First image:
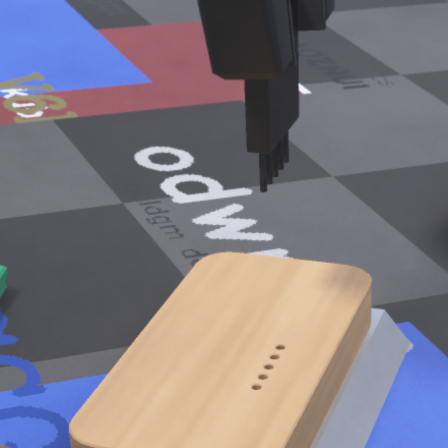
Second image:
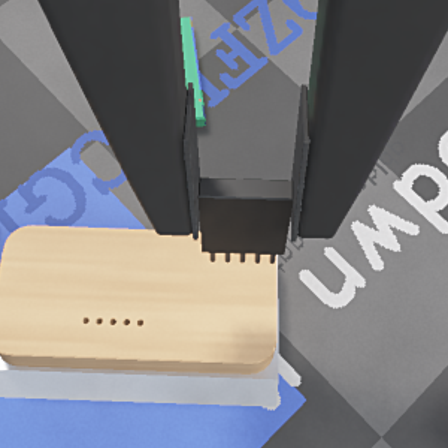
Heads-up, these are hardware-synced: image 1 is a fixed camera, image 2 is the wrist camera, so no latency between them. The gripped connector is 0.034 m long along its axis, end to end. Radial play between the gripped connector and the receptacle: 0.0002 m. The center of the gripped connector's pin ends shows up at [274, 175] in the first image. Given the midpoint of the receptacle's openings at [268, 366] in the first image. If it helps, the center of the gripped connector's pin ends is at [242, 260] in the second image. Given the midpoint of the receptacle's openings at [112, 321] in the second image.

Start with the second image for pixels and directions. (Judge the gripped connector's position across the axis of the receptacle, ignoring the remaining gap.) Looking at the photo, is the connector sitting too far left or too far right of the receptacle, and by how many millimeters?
Too far right, 33.1 mm
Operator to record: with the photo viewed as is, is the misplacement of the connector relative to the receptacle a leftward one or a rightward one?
Rightward
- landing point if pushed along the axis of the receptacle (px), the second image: [239, 295]
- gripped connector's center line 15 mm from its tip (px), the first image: [272, 101]
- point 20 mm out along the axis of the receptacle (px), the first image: [266, 264]
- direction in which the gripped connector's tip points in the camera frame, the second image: [-0.01, 0.50, 0.87]
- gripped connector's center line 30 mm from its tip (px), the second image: [245, 198]
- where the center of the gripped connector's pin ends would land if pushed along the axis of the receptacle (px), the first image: [276, 279]
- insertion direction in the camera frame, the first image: [0.10, 0.88, 0.46]
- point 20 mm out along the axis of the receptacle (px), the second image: [102, 292]
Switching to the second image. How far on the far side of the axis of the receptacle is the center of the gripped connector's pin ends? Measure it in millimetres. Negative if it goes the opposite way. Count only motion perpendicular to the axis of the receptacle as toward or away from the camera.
2.8
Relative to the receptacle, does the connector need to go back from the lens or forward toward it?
Forward toward the lens, 2.8 mm.
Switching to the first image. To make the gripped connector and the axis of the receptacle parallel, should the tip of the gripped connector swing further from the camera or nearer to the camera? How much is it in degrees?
nearer, 1.1°
